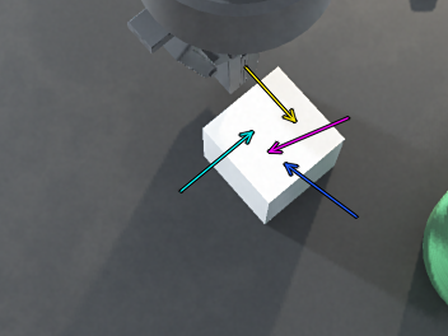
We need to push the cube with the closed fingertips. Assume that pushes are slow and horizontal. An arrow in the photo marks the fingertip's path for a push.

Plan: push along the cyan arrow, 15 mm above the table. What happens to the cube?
It slides, and turns clockwise by about 25° (seen from above).

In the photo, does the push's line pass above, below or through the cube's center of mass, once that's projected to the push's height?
Above it

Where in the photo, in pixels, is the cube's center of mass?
(271, 147)

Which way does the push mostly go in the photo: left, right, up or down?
right
